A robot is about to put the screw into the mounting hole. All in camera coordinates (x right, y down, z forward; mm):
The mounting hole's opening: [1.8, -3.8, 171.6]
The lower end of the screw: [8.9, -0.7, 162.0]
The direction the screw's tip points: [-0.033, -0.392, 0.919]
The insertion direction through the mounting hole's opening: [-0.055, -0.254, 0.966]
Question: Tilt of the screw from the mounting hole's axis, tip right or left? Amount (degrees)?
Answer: right, 1°
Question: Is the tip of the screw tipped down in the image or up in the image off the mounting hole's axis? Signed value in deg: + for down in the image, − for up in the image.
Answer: -8
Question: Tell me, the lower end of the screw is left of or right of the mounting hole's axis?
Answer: right
